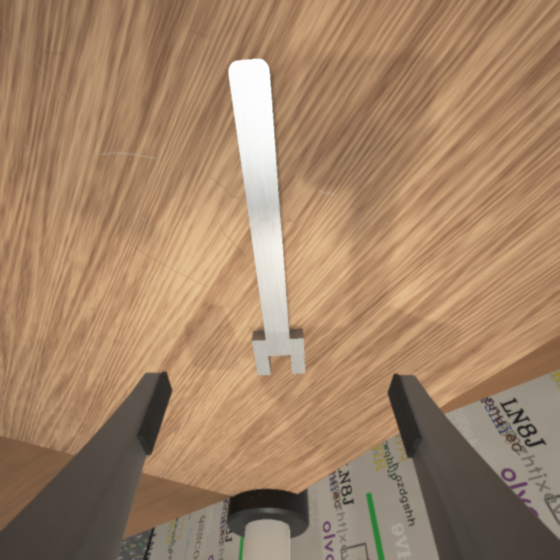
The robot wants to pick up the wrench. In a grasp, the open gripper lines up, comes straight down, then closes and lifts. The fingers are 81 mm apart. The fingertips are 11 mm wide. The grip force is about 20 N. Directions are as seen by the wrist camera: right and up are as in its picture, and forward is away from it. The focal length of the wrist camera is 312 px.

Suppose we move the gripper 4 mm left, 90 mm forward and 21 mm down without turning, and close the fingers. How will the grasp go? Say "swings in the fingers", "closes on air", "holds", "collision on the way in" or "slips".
holds

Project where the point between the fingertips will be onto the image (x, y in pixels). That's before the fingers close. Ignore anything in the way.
[273, 368]

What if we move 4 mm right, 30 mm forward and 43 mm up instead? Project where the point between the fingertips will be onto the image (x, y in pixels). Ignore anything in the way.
[287, 269]

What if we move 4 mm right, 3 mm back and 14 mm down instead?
[289, 423]

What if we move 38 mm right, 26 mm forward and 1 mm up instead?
[363, 359]

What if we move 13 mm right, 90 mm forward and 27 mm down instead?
[300, 378]
